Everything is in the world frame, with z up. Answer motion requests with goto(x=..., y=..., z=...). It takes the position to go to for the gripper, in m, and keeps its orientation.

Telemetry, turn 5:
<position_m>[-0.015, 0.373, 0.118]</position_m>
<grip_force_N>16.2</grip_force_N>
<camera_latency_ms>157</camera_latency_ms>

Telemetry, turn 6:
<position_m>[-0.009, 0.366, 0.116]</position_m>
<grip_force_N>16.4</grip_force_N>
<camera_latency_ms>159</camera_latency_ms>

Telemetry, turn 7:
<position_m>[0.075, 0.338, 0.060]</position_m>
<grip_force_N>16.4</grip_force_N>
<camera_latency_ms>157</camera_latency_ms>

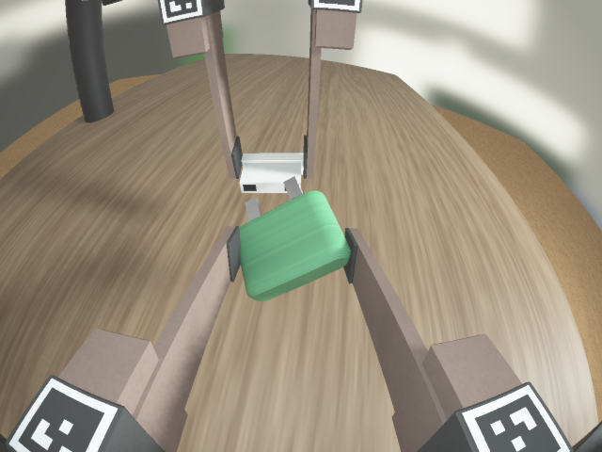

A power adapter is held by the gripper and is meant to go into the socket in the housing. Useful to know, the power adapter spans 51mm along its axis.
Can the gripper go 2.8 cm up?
goto(x=0.075, y=0.338, z=0.088)
